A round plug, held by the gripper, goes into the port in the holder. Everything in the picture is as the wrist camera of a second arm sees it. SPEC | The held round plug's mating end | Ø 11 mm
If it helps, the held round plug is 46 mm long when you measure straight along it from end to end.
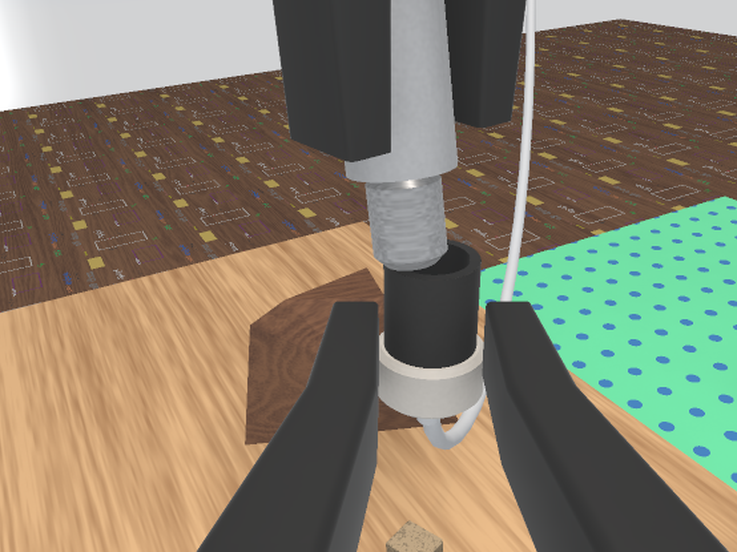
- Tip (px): [411, 262]
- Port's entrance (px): [432, 257]
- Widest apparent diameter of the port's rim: 76 px
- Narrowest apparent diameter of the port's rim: 33 px
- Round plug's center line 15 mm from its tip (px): [401, 162]
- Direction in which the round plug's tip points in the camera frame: [0.11, 0.95, 0.29]
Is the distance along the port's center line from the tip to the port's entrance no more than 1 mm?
Yes
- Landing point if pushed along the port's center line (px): [411, 266]
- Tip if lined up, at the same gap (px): [432, 253]
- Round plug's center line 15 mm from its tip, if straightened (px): [412, 165]
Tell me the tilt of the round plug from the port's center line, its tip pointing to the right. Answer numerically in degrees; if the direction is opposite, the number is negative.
6.6
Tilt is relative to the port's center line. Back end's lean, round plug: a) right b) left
b
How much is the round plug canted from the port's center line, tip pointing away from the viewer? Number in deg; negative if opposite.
-7.4
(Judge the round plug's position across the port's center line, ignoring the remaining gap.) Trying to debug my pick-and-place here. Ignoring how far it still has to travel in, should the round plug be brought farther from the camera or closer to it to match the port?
Farther
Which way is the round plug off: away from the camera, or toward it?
toward
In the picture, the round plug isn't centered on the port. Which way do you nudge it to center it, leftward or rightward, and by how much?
Rightward, 3.1 mm
